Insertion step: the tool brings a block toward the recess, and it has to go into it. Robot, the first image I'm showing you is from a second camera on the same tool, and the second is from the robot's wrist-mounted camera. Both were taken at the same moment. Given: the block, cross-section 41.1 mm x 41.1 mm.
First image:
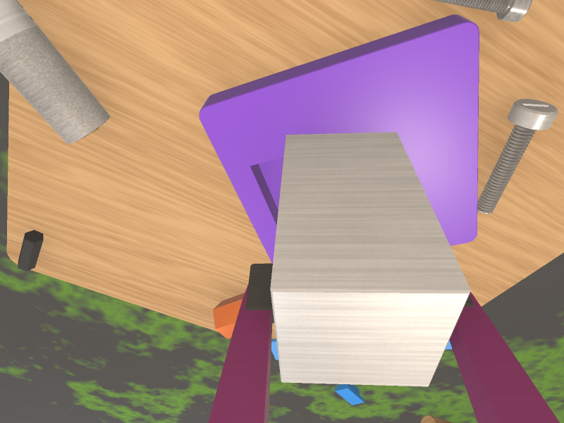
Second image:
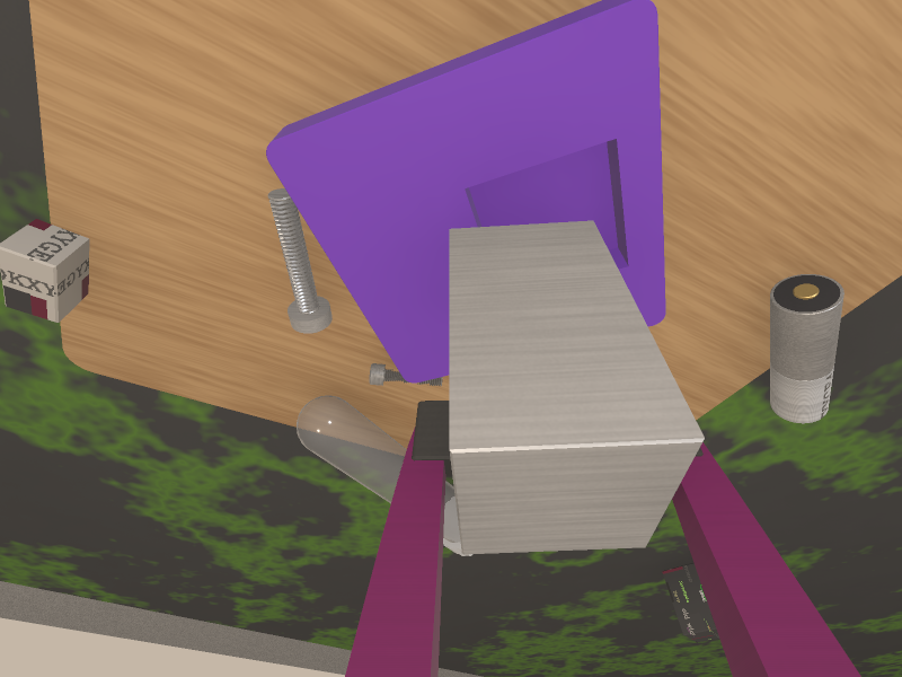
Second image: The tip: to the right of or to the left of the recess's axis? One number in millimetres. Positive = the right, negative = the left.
-14.2
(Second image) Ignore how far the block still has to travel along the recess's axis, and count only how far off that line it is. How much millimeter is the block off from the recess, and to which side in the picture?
14.2 mm to the left
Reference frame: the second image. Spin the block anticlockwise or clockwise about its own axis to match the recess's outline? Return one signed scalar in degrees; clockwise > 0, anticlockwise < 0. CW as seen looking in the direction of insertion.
-15
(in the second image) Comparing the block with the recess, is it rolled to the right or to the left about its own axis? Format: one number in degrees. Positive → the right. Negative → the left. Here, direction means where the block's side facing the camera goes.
+15
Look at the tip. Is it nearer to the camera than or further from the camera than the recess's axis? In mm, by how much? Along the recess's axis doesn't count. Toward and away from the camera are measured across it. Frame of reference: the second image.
9.6 mm further
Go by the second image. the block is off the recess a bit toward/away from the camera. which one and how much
away, 9.6 mm
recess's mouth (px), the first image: (311, 193)
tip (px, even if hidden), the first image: (338, 178)
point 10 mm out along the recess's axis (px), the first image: (311, 206)
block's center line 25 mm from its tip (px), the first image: (343, 217)
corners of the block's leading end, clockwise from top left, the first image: (287, 135), (395, 132), (381, 216), (291, 217)
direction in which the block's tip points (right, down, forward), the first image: [0.05, -0.62, 0.78]
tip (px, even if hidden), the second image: (518, 282)
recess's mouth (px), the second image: (552, 230)
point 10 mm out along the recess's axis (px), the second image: (558, 247)
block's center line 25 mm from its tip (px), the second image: (528, 335)
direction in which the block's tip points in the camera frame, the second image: [-0.01, -0.67, 0.74]
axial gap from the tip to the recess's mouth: 8.5 mm
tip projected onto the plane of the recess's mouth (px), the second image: (515, 267)
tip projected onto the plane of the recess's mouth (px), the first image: (336, 168)
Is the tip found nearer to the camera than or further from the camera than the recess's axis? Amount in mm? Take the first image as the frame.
12.3 mm nearer
